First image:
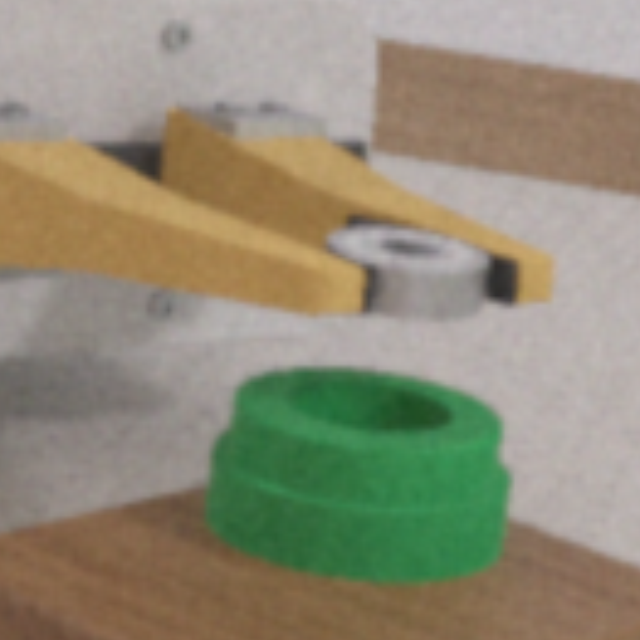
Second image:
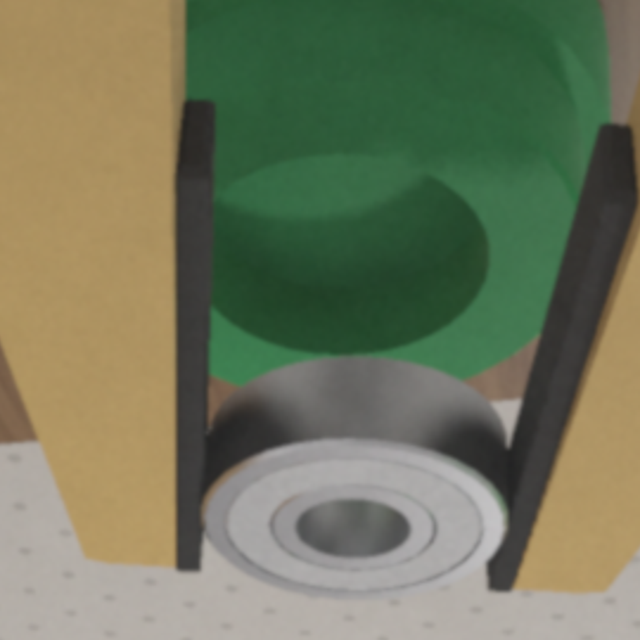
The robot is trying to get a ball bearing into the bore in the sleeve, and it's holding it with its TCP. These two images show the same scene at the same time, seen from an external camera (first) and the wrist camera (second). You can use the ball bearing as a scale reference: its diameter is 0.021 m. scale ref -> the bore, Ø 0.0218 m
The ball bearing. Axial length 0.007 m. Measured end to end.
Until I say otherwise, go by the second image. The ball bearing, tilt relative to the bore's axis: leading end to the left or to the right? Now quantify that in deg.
0°
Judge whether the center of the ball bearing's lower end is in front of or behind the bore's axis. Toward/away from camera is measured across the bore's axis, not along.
Behind
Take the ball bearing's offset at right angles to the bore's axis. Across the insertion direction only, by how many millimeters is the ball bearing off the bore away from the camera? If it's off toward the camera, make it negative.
+1.6 mm
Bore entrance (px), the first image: (369, 406)
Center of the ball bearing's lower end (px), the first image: (402, 298)
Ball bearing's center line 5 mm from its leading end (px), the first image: (407, 260)
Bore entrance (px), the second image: (338, 263)
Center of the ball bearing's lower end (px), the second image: (356, 448)
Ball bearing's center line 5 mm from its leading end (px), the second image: (353, 509)
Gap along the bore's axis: 14.9 mm
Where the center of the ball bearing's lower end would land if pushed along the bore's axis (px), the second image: (363, 278)
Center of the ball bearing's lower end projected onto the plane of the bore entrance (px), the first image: (388, 408)
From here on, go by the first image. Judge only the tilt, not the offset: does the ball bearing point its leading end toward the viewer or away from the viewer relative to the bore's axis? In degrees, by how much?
0°
